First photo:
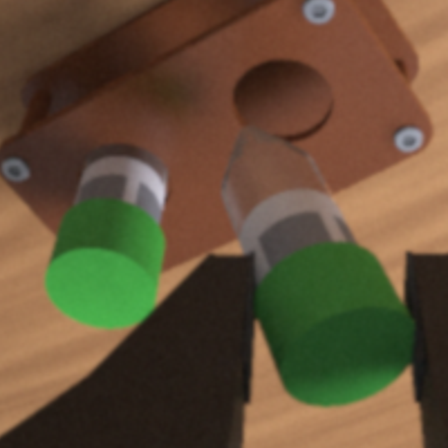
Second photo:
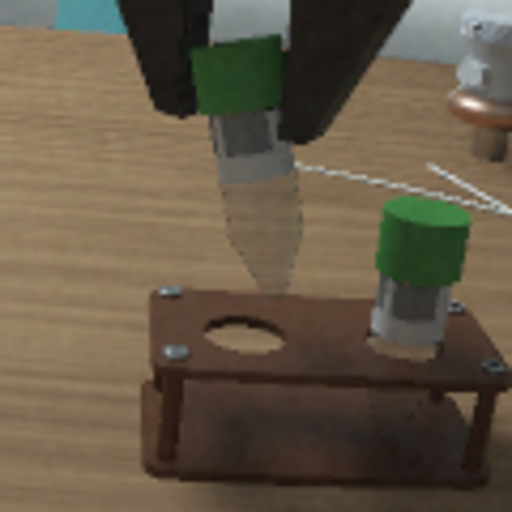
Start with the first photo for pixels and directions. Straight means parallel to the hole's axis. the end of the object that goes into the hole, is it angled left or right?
left
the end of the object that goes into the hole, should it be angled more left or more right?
right
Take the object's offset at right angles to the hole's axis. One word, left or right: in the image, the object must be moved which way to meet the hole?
right
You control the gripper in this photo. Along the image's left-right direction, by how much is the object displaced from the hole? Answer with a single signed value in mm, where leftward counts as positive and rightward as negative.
+6.4 mm
